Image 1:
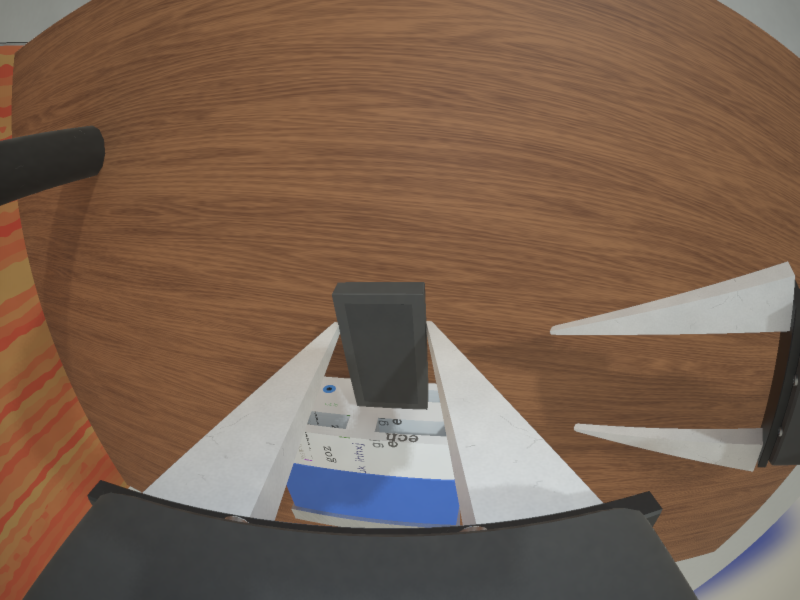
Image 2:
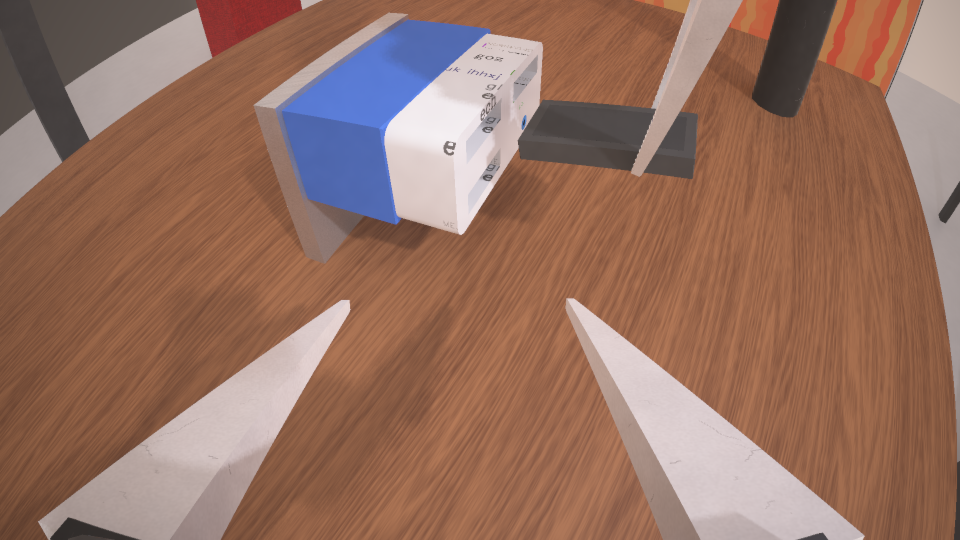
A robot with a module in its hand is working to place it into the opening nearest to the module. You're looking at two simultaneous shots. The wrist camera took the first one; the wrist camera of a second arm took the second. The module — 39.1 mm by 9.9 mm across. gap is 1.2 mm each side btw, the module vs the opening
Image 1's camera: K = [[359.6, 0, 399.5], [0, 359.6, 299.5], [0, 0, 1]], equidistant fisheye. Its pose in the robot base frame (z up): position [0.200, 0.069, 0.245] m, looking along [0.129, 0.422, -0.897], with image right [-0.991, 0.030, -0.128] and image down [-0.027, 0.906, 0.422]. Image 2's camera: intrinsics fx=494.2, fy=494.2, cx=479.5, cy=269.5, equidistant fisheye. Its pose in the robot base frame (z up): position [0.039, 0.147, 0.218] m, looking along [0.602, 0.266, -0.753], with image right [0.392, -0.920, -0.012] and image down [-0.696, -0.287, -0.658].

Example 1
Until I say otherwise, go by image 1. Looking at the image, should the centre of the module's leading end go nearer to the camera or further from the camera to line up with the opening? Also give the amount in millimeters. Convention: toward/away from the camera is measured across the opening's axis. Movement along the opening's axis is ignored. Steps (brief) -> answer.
Image 1: leading end at (393, 401), opening at (411, 427)
Image 2: leading end at (531, 127), opening at (484, 129)
Let g be the gap along the axis, d the offset away from image 1's camera, and s the offset to the right in image 1
s ≈ -9.8 mm
In image 1 it looks 14.4 mm out along the axis: 0.7 g + 0.71 d + 0.02 s = 14.4
In image 2 it looks 21.0 mm out along the axis: 0.94 g + 0.22 d - 0.24 s = 21.0
Solving: g = 19.5 mm, d = 1.3 mm
Answer: nearer, 1.3 mm

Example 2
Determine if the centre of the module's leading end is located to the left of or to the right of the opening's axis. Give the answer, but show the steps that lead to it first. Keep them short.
Leading end at (393, 401), opening at (411, 427)
Gap along the axis ≈ 19.4 mm
Pushed straight in, it lands at (394, 426)
Its miss has a component of 16.7 px to the left
Scale that way ≈ 1.7 px/mm
Offset = 16.7 / 1.7 = 9.8 mm
Answer: left

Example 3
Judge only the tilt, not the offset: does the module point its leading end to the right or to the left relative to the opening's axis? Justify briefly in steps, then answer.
Leading end at (393, 401)
50 mm back along its center line: (383, 333)
If it were straight, that would be at (388, 323)
The difference has a component of 4.8 px to the left
At about 2.1 px/mm, that's 4.8 / 2.1 = 2.3 mm
Its back end leans asin(2.3 / 50) = 3° that way, so its leading end points to the right
Answer: right

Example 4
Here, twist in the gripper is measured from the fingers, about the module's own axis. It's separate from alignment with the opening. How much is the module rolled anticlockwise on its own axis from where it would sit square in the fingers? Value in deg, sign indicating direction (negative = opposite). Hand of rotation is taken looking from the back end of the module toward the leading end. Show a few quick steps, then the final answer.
Across its leading end, its midline runs from (359, 399) to (428, 403)
Square in the fingers, that would run from (358, 403) to (428, 399)
So it's rolled about 7° clockwise
Answer: -7

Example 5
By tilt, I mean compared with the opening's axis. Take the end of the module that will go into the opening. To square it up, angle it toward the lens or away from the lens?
Toward the lens

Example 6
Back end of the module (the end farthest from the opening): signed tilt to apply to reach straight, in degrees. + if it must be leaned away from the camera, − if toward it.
9°
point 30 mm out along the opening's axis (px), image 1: (410, 388)
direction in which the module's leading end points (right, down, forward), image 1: [0.07, 0.83, 0.56]
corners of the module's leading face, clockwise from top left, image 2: (542, 99), (544, 117), (519, 159), (517, 140)
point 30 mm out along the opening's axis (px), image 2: (547, 143)
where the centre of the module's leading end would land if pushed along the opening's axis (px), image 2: (492, 119)

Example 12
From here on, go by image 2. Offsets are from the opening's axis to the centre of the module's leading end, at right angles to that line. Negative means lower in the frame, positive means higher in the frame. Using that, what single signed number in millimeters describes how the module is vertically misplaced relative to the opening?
+5.6 mm

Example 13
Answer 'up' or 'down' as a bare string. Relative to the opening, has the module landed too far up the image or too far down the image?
up

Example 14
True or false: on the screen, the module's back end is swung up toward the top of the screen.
True

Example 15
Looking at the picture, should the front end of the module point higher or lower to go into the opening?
higher
